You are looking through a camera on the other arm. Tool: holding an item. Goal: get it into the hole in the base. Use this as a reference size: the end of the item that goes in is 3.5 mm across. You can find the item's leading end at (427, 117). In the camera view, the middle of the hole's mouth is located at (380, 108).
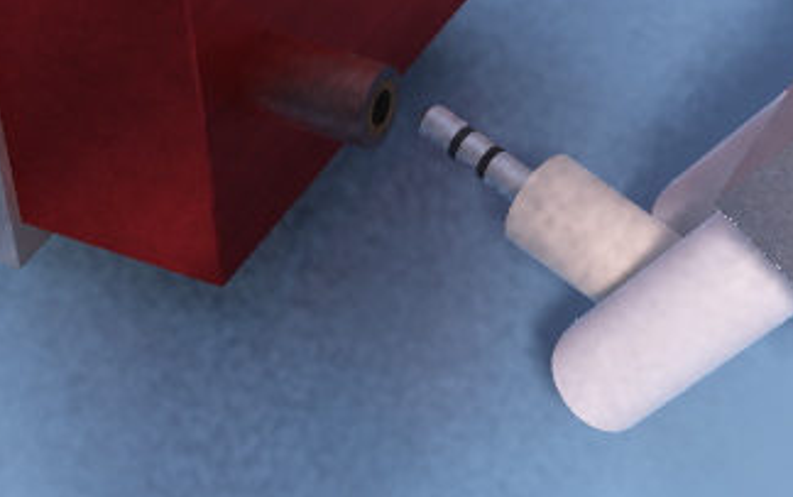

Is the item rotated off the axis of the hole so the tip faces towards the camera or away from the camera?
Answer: Away

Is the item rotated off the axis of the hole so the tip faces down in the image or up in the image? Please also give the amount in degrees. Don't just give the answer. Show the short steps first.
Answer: Tip at (427, 117)
20 mm back along its center line: (586, 232)
If it were straight, that would be at (617, 173)
The difference has a component of 64.8 px down in the image
At about 10.76 px/mm, that's 64.8 / 10.76 = 6.0 mm
Its back end leans asin(6.0 / 20) = 17° that way, so its tip points up in the image
Final answer: Up, 17 deg

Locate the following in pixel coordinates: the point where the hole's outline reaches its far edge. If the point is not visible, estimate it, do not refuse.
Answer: (388, 110)

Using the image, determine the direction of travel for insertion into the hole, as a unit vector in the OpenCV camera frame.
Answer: [-0.91, -0.32, 0.26]

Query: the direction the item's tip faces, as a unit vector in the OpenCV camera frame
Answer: [-0.77, -0.59, 0.25]

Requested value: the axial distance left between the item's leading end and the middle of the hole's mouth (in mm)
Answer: 5.0 mm

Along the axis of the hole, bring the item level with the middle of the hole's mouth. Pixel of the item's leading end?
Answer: (380, 103)

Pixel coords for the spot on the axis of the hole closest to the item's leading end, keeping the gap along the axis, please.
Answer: (427, 121)
